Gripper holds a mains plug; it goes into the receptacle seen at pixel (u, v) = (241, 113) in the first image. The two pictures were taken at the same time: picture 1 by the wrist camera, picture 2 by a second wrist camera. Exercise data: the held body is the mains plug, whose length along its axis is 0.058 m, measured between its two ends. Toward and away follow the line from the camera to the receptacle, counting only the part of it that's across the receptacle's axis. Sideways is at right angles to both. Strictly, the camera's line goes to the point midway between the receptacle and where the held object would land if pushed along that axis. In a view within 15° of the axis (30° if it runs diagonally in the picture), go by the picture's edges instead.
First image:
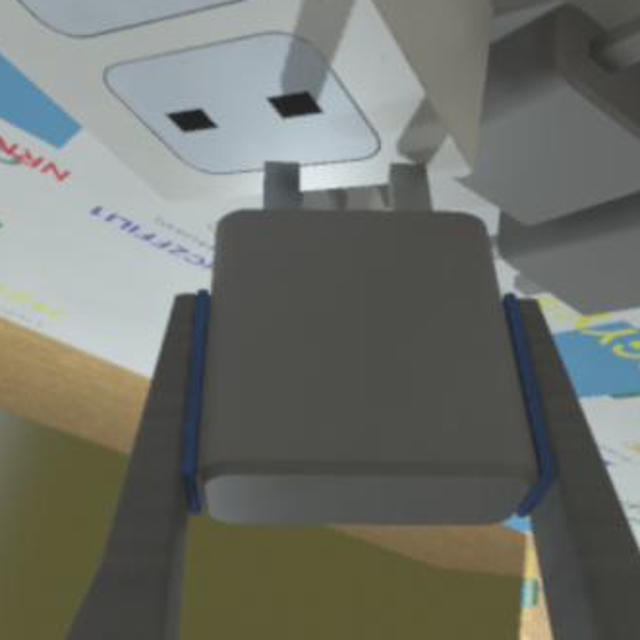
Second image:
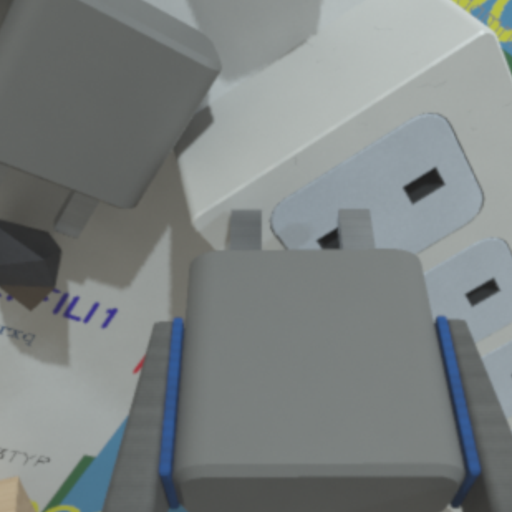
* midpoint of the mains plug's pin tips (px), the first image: (344, 168)
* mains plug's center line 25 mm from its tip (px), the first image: (351, 286)
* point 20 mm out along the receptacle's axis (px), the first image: (210, 211)
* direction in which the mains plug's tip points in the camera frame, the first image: [0.00, -0.74, 0.67]
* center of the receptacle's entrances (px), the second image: (380, 212)
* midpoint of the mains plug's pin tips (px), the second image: (299, 214)
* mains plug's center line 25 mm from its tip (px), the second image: (305, 315)
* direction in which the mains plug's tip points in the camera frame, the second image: [0.00, -0.74, 0.67]
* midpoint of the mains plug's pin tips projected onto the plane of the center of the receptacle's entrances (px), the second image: (295, 204)
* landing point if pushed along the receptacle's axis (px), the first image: (347, 152)

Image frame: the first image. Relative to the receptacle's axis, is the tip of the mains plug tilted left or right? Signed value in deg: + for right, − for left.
-11

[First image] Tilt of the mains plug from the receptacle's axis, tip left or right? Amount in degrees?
11° left

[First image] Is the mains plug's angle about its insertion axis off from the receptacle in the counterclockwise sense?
No.

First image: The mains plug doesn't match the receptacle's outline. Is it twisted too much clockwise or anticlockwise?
clockwise

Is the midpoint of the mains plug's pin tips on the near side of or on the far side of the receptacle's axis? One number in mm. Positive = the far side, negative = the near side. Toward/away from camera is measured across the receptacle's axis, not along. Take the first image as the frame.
3.0

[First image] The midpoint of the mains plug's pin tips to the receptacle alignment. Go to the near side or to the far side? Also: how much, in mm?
3.0 mm to the near side

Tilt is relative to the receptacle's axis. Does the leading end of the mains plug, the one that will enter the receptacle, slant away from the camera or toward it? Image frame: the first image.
away

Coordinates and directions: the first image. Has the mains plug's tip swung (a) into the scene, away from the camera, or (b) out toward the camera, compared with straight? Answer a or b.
a
